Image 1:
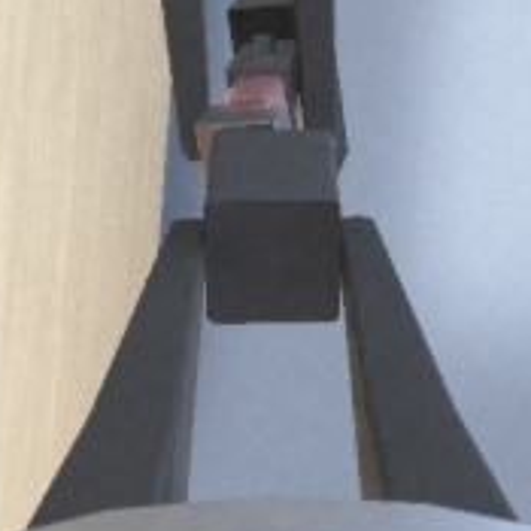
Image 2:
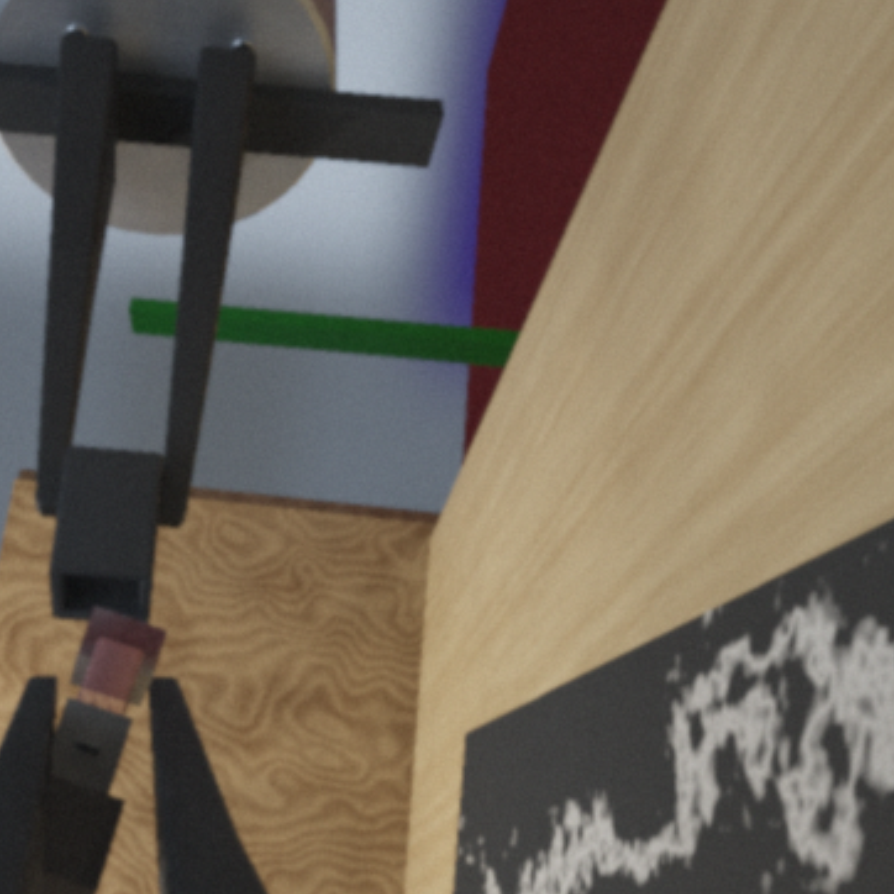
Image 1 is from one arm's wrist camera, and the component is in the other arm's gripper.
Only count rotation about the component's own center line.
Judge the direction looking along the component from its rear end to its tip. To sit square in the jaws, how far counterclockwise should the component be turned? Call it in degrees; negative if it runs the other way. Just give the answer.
7
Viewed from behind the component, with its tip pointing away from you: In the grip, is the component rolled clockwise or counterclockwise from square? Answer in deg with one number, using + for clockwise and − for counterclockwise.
7
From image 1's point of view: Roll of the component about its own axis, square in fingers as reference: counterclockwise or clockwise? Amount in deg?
Counterclockwise, 7 degrees
